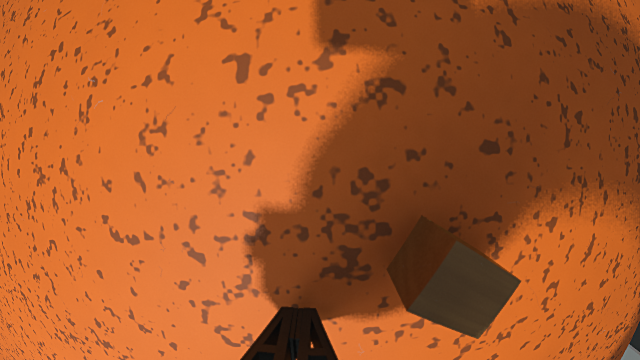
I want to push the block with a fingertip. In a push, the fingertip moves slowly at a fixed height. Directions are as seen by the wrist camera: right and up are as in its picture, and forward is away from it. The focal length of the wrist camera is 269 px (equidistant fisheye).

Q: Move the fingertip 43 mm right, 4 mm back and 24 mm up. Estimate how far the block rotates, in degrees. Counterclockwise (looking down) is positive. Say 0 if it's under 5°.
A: -28

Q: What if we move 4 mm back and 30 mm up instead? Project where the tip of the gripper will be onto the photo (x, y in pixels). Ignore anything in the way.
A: [296, 256]

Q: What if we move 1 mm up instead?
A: [299, 317]
